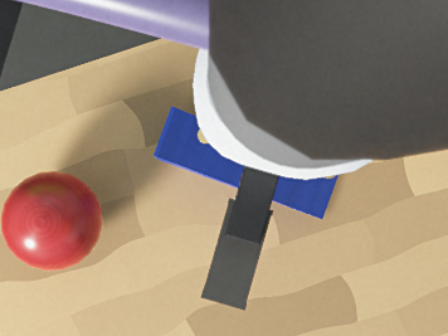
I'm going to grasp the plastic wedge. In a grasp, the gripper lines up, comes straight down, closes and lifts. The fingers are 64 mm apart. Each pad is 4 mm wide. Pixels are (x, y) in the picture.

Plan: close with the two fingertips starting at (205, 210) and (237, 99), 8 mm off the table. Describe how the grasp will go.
It's held firmly, and lifts cleanly.
